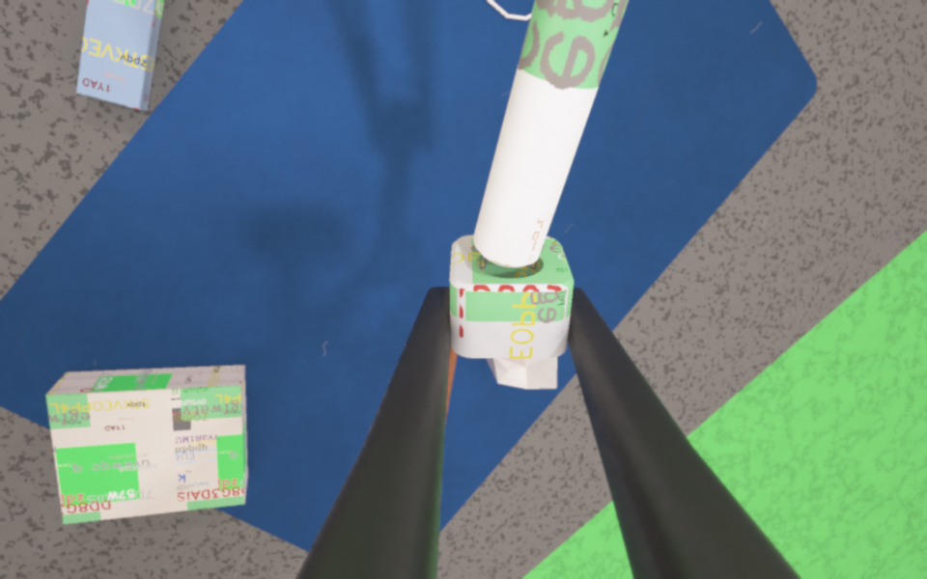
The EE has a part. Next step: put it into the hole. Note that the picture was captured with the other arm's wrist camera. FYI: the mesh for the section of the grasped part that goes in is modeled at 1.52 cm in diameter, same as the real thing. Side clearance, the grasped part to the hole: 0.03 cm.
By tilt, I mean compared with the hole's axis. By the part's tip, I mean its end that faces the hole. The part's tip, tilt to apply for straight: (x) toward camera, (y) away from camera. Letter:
x
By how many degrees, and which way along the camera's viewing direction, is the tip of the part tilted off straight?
7° away from the camera
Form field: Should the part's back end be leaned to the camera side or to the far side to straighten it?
The back end should be leaned 7° to the far side.
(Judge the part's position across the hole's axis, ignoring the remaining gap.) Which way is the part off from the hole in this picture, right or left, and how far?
Left, 1.3 mm
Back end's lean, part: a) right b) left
a
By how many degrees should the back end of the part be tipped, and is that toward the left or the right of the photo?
13°, toward the left.
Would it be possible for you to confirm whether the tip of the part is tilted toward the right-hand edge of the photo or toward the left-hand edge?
It is tilted toward the left-hand edge.
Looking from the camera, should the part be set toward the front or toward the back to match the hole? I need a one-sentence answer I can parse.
It should be set toward the back.
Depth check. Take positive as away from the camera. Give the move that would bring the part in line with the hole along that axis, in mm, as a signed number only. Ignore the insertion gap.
+2.1
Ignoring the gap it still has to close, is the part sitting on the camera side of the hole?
Yes
